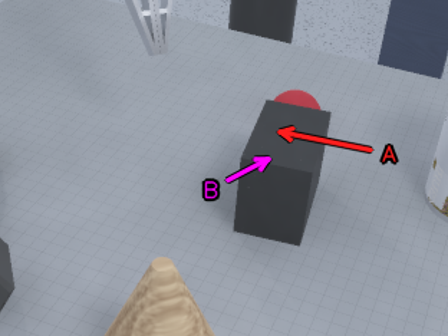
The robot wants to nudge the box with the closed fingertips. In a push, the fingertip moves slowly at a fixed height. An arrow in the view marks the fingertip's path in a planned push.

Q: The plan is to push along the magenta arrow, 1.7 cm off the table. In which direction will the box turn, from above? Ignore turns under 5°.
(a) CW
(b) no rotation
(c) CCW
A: a
